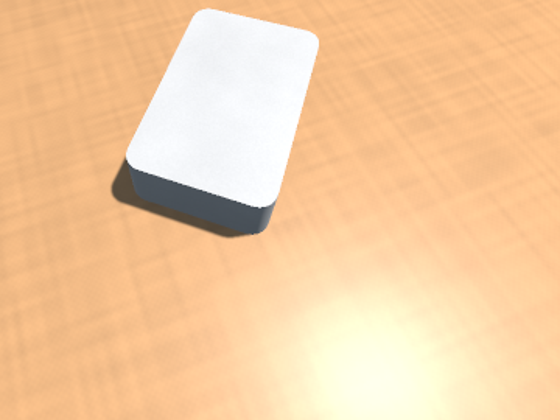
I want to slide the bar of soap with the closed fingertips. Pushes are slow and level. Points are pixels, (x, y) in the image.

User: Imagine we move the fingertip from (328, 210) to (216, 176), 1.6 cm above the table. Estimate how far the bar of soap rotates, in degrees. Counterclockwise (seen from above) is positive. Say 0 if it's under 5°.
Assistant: -26

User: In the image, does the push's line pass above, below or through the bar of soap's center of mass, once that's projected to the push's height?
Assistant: Below it

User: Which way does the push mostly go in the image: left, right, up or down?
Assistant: left
